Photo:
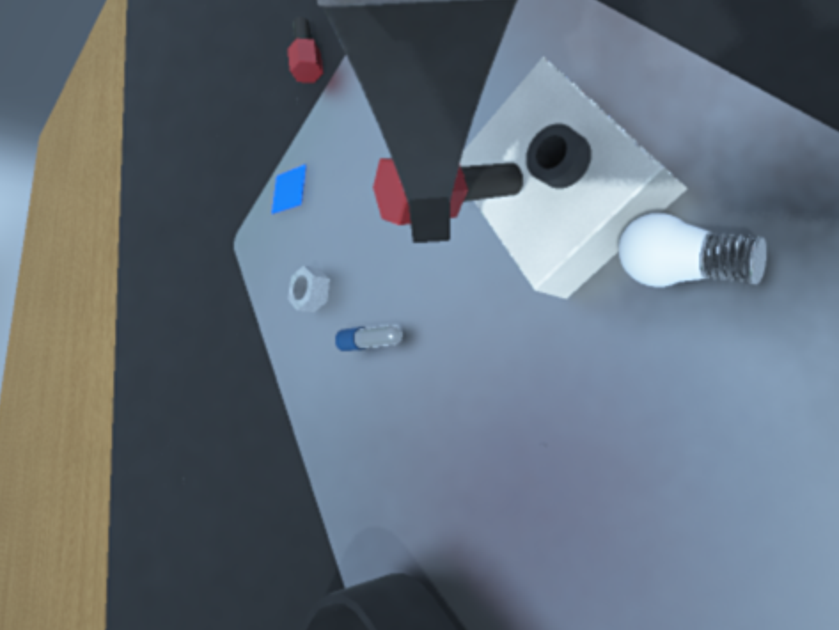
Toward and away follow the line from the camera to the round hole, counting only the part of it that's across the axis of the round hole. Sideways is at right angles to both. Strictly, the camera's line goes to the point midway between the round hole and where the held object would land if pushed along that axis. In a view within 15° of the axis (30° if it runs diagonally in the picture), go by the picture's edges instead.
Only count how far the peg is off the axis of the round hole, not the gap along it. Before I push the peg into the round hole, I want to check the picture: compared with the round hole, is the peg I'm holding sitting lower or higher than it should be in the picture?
lower
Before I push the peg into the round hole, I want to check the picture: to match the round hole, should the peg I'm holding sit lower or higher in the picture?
higher
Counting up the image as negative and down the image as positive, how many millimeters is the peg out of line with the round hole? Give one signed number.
+12.4 mm
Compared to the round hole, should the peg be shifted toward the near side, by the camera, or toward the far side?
Toward the near side, 5.6 mm.
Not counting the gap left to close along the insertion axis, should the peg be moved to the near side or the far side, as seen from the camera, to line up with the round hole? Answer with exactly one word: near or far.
near
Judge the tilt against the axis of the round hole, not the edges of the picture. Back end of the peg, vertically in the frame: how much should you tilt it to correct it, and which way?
25°, up
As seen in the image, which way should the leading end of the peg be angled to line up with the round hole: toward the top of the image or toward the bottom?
bottom
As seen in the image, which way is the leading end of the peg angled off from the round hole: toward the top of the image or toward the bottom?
top
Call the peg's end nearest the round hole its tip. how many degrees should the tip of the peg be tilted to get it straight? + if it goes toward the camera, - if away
-2°
